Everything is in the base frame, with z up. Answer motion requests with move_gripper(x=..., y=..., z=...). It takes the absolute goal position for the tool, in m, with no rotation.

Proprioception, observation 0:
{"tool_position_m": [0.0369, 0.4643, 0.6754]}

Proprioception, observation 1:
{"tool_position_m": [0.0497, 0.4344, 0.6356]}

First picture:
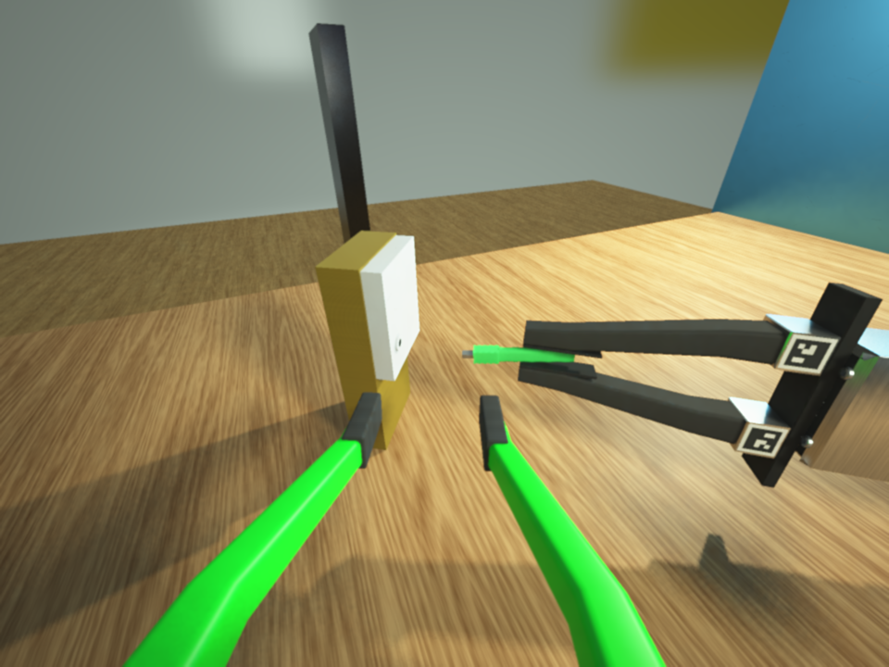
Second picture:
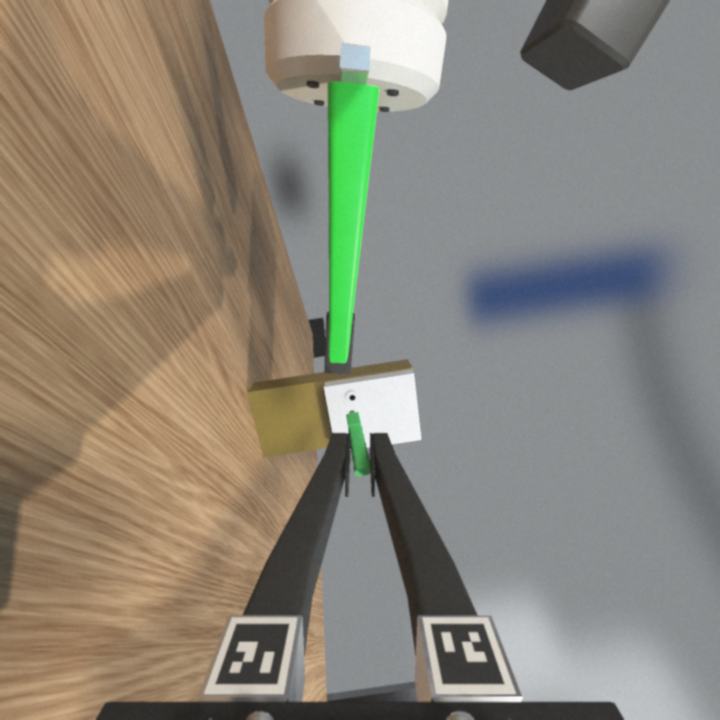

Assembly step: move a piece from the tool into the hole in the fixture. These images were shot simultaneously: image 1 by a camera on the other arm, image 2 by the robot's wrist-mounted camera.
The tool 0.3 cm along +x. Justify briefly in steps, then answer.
Now at [0.0497, 0.4344, 0.6356]
Move by [0.0030, 0.0000, 0.0000]
x: 0.0497 + 0.0030 = 0.0527
y: 0.4344 + 0.0000 = 0.4344
z: 0.6356 + 0.0000 = 0.6356
Answer: move_gripper(x=0.0527, y=0.4344, z=0.6356)

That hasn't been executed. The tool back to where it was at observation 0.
move_gripper(x=0.0369, y=0.4643, z=0.6754)
